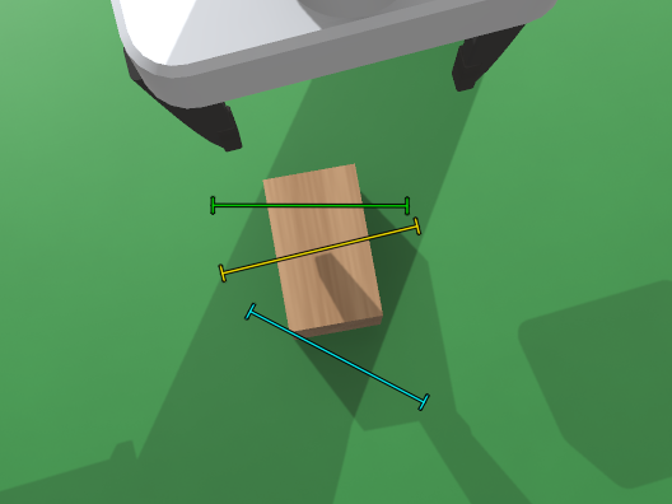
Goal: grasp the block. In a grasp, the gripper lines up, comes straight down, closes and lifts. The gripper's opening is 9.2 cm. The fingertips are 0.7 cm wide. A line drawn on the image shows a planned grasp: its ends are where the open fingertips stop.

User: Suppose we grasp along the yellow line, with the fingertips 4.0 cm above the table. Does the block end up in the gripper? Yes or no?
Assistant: Yes
